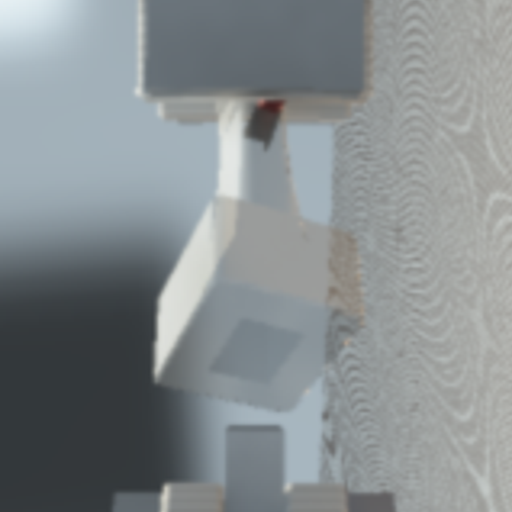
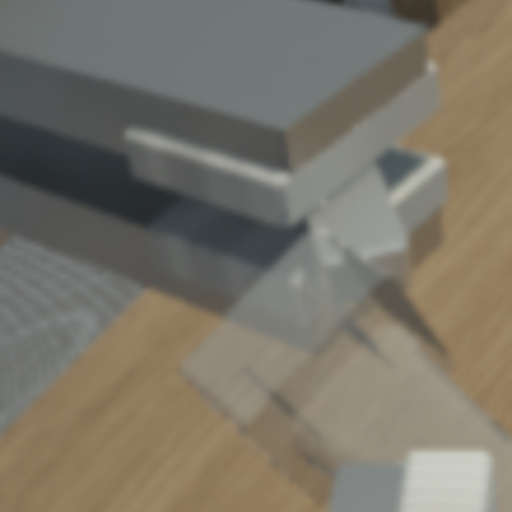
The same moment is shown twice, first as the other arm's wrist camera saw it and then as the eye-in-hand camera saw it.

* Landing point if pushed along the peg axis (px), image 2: (273, 300)
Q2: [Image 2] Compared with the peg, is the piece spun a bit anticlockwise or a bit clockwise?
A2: anticlockwise
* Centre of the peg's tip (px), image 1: (254, 428)
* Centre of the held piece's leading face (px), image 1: (255, 352)
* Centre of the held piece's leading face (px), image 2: (284, 340)
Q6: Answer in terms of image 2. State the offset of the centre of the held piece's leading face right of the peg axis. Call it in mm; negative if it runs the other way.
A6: -8.9
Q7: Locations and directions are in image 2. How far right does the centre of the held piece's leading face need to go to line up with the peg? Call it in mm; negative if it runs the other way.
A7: +8.9
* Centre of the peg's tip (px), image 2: (368, 278)
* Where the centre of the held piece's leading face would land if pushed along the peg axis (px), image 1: (255, 416)
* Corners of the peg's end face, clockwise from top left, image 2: (327, 266), (403, 249), (408, 289), (334, 306)
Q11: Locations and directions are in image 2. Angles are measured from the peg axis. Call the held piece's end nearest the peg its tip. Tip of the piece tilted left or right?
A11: Left
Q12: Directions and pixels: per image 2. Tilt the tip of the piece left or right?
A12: Right
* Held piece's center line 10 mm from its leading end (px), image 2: (351, 393)
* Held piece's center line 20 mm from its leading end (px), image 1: (253, 205)
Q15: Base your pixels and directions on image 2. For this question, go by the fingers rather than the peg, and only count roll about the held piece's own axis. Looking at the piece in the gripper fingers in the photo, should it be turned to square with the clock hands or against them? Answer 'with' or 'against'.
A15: with
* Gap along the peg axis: 6.1 mm
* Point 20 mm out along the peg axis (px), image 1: (254, 243)
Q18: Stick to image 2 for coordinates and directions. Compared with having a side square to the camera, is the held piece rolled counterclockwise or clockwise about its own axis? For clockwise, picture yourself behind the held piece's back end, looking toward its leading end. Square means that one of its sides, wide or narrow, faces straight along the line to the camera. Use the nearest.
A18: Clockwise
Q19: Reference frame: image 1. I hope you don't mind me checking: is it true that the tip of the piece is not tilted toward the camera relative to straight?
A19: No
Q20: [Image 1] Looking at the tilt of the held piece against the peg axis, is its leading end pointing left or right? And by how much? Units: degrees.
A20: 1° right
